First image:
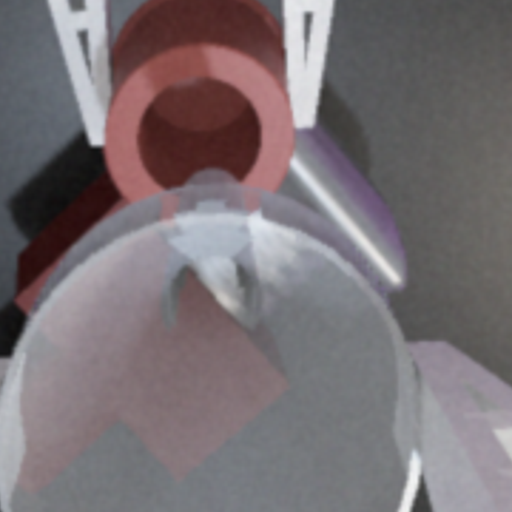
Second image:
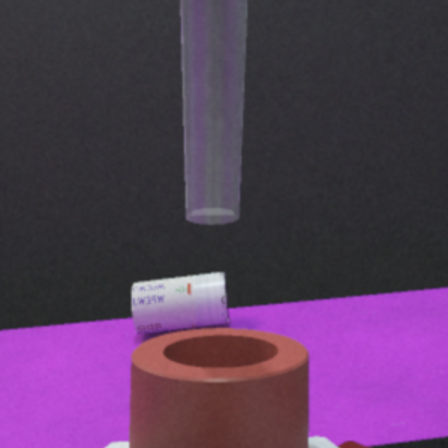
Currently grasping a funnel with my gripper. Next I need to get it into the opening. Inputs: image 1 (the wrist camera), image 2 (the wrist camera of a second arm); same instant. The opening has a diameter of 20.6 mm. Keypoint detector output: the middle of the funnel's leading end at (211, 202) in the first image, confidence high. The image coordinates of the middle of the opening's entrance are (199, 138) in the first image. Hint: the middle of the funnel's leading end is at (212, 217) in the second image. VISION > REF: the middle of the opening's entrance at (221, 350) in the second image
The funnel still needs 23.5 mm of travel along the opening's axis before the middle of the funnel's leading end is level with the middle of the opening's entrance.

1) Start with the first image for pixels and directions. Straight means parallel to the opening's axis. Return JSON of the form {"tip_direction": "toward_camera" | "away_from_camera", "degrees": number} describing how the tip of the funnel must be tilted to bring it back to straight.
{"tip_direction": "toward_camera", "degrees": 10}

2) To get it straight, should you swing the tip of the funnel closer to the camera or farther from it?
closer

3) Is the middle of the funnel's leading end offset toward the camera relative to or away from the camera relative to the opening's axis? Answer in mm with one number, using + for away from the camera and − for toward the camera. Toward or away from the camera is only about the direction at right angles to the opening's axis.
-0.2
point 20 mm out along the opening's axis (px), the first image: (198, 193)
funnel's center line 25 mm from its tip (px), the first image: (211, 259)
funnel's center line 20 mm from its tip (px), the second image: (213, 107)
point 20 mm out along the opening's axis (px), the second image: (222, 236)
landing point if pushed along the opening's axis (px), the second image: (210, 350)
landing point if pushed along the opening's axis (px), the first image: (211, 137)

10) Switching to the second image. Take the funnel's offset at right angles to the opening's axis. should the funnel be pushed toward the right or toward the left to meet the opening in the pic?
toward the right

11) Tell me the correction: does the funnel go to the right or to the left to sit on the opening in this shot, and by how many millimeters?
To the right, 1.9 millimeters
